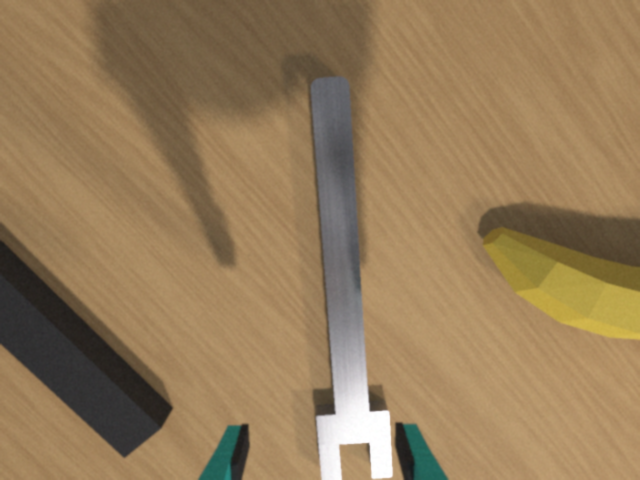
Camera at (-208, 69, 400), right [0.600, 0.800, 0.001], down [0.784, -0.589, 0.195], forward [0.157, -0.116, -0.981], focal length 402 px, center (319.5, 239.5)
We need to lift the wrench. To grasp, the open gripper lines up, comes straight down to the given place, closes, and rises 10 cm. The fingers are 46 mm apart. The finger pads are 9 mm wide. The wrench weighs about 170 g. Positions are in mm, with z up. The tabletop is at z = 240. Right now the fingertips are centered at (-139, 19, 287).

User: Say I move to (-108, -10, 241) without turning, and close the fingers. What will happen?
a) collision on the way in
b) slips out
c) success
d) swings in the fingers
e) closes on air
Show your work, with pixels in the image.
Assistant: Open fingertips: (260, 451) and (362, 450)
Their height above the table: 1 mm
Way in: a finger hits the wrench at (372, 467).
Answer: a
